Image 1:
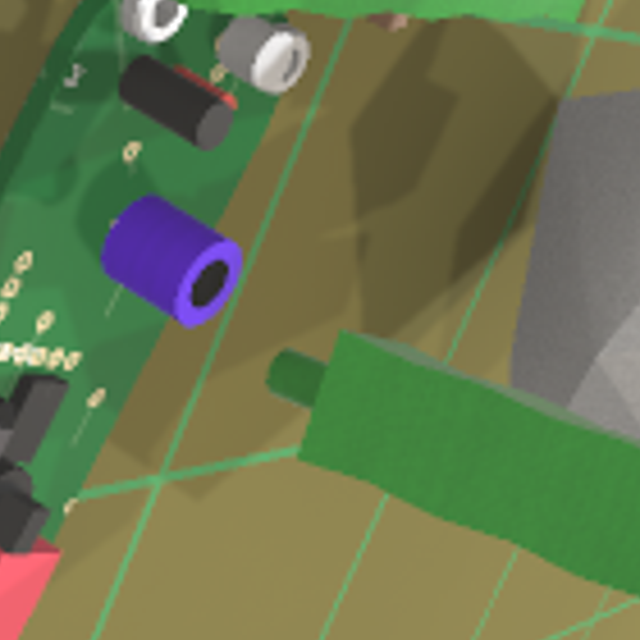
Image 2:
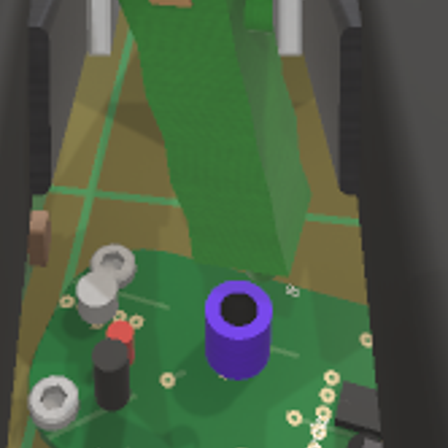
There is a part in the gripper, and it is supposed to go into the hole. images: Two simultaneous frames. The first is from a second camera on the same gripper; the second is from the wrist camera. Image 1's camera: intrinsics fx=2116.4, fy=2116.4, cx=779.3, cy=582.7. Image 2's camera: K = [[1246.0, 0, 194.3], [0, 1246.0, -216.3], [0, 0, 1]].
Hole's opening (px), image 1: (209, 283)
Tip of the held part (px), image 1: (281, 371)
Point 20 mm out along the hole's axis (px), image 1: (386, 395)
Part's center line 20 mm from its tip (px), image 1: (473, 448)
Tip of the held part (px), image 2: (263, 267)
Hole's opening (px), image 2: (238, 309)
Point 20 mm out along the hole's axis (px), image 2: (241, 205)
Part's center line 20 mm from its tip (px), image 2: (236, 157)
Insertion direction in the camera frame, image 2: [0.00, 0.85, 0.53]
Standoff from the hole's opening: 10 mm
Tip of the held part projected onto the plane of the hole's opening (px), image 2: (260, 319)
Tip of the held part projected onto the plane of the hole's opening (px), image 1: (190, 313)
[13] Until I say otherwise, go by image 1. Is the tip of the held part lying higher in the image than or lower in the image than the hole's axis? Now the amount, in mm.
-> Lower, 3 mm
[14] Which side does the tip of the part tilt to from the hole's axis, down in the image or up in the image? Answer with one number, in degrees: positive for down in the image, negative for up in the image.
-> 9
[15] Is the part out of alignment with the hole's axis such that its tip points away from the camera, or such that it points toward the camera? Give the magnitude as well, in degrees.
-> Away, 5°
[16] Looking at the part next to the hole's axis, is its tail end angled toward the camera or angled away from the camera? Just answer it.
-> Toward
